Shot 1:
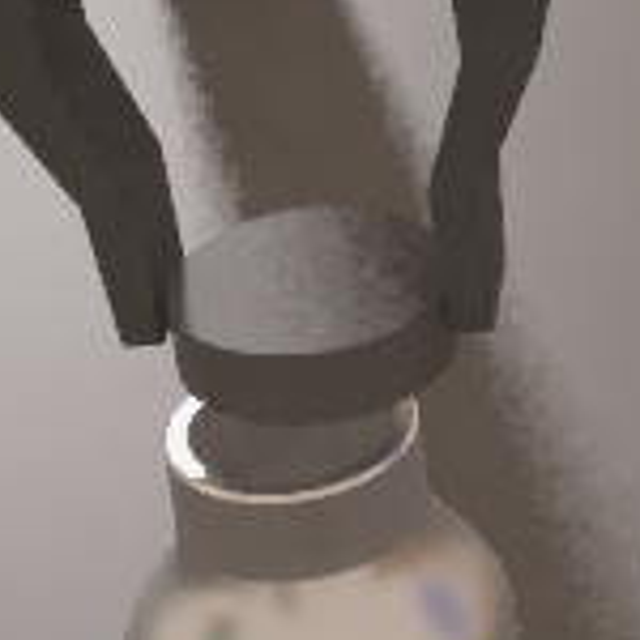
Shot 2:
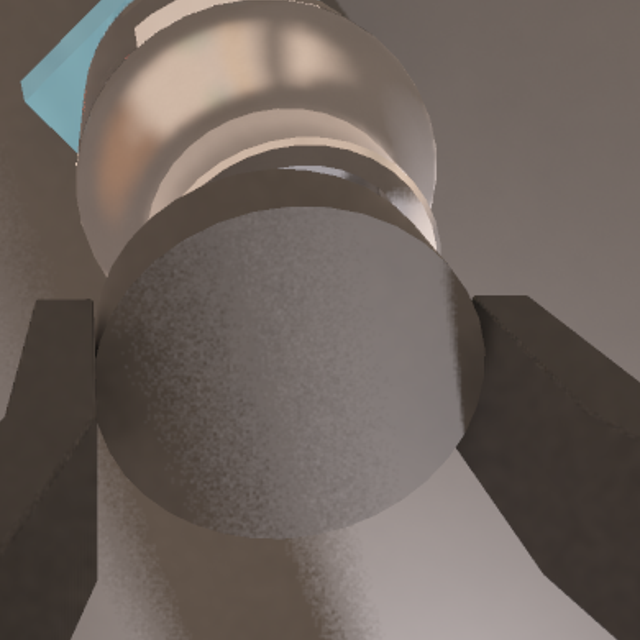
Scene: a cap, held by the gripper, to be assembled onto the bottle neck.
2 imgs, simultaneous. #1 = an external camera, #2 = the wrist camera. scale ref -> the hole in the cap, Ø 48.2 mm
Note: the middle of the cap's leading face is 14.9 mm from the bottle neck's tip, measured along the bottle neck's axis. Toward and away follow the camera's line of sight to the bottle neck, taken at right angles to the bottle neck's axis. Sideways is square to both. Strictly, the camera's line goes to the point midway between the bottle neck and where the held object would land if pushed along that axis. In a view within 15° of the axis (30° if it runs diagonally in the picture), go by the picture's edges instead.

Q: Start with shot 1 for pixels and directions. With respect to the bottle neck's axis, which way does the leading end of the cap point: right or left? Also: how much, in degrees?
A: 0 degrees
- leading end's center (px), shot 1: (319, 347)
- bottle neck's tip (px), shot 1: (290, 423)
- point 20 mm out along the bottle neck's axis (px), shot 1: (276, 328)
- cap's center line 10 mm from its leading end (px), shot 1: (312, 298)
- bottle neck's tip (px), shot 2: (295, 278)
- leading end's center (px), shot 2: (268, 334)
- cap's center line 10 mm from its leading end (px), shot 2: (280, 370)
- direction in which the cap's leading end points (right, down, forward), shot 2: [0.01, -0.42, 0.91]
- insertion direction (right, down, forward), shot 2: [0.01, -0.42, 0.91]
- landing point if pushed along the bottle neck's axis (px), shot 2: (253, 289)
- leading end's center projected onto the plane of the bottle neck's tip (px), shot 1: (328, 417)
